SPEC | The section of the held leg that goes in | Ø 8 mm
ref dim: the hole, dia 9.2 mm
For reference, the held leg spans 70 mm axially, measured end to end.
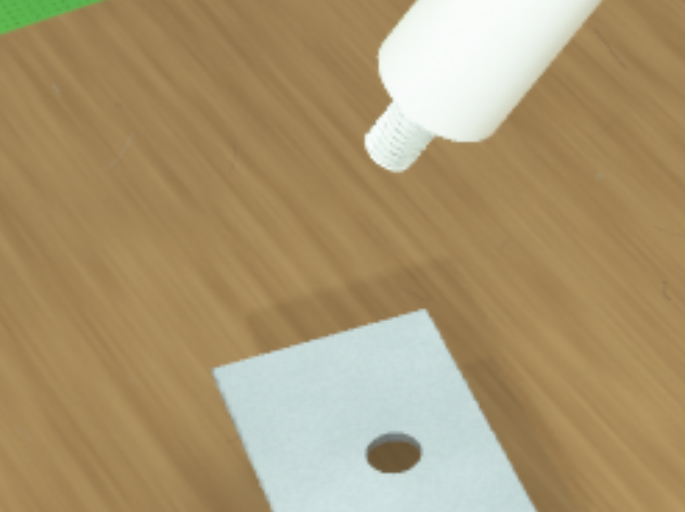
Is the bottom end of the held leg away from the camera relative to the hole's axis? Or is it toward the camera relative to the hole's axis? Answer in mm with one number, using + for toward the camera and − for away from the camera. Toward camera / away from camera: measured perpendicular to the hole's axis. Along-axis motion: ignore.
-7.1
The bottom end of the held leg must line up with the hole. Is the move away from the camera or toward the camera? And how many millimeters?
7.1 mm toward
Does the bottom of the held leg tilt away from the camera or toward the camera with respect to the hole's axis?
Away
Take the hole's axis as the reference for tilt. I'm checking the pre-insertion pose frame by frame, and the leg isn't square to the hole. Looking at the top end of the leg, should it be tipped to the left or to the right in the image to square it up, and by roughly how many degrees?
To the left, about 32°
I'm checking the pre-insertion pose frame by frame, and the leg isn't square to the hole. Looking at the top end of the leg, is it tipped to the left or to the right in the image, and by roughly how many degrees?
To the right, about 32°
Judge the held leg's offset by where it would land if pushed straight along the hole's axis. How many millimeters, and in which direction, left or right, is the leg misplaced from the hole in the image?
2.9 mm, right
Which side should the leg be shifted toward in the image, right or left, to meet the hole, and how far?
Left, 2.9 mm
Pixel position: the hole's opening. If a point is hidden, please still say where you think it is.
[393, 452]
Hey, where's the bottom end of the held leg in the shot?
[387, 151]
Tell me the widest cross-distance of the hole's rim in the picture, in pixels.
56
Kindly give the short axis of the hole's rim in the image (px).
41
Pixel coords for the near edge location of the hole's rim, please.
[395, 473]
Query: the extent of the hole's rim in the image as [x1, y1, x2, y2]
[365, 432, 422, 473]
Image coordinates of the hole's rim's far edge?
[392, 432]
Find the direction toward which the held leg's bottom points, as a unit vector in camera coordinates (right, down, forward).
[-0.58, 0.54, 0.61]
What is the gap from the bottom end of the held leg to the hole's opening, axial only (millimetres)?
57.9
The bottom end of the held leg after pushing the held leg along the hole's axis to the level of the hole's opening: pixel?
[408, 420]
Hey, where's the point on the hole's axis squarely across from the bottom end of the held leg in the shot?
[370, 183]
